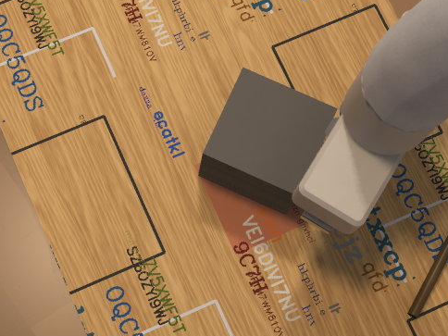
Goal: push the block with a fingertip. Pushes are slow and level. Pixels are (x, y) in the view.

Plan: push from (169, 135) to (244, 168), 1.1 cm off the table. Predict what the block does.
It slides, and turns counterclockwise by about 25° (seen from above).
